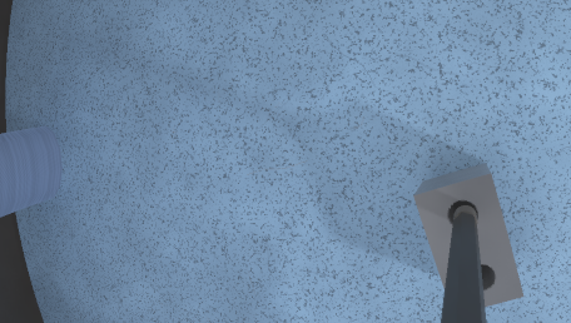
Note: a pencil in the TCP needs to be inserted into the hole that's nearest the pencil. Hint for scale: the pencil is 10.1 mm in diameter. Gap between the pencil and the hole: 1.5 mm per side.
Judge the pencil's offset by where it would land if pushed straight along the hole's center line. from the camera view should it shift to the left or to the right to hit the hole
to the left
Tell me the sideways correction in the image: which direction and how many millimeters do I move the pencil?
Left, 1 mm
